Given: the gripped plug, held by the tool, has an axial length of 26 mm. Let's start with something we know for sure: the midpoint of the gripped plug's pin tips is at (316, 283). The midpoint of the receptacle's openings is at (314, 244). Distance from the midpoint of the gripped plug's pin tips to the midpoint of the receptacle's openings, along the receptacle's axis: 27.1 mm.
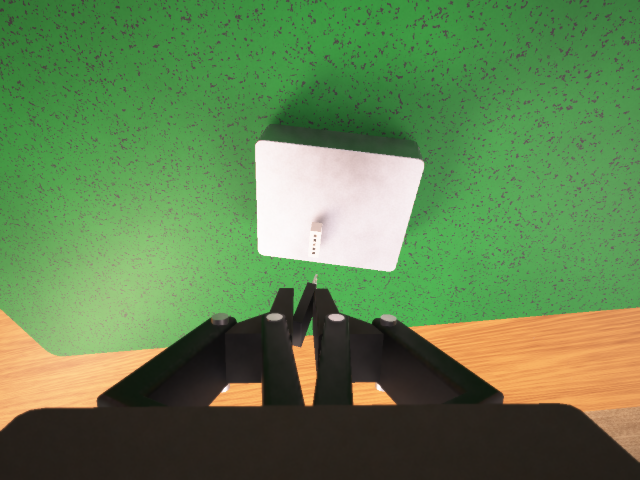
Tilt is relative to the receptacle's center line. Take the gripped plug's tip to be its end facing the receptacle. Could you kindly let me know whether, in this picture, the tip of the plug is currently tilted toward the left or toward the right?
The tip is tilted toward the right.
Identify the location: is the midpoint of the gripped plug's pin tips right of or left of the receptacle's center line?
Right
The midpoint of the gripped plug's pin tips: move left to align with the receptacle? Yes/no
Yes
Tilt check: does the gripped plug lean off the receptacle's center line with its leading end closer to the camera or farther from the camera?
Closer
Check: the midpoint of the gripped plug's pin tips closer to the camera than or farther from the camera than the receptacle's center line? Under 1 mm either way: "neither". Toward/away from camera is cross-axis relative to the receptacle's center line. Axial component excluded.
Closer
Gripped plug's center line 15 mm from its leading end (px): (305, 311)
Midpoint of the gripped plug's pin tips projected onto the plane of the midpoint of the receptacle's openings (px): (322, 243)
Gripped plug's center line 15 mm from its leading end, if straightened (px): (311, 312)
